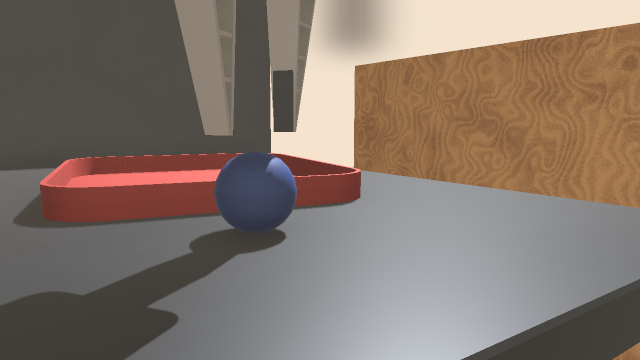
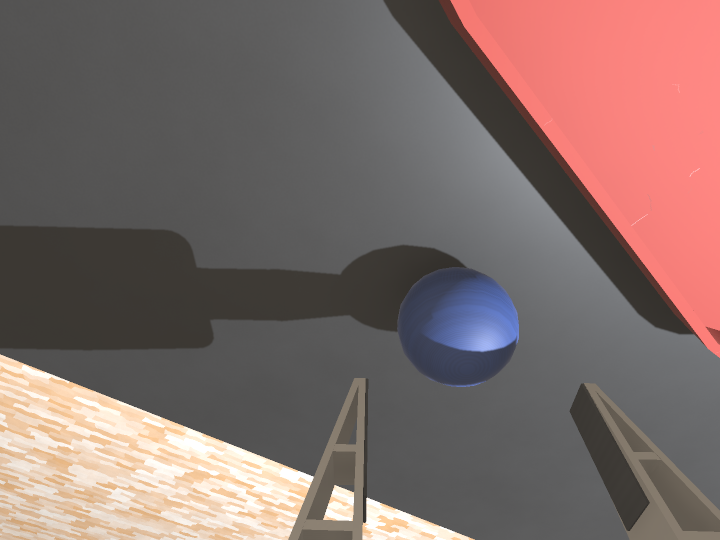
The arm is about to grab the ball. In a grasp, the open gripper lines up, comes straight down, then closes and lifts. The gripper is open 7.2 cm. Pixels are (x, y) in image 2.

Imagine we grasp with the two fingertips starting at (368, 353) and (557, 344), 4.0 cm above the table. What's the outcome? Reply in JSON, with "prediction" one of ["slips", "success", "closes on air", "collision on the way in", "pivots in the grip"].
{"prediction": "success"}
